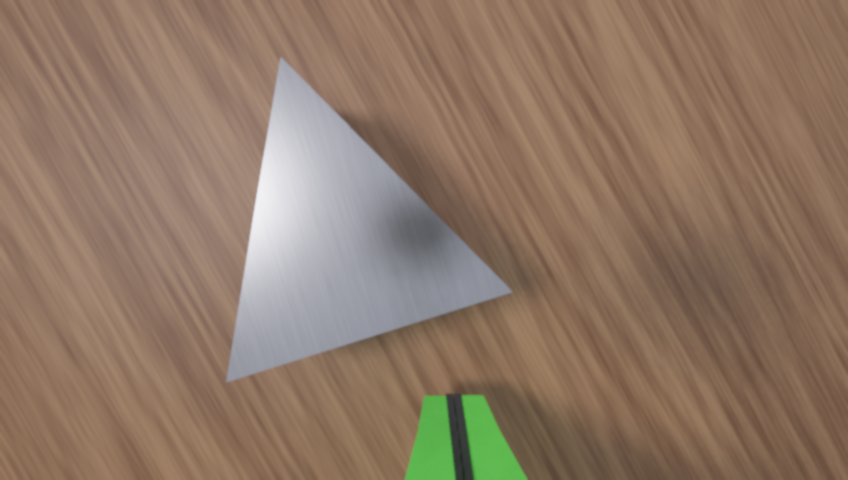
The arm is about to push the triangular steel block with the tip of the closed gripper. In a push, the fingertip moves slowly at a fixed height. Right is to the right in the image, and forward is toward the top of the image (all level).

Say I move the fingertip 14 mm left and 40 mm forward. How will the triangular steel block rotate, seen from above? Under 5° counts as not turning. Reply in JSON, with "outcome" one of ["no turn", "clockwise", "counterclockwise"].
{"outcome": "counterclockwise"}
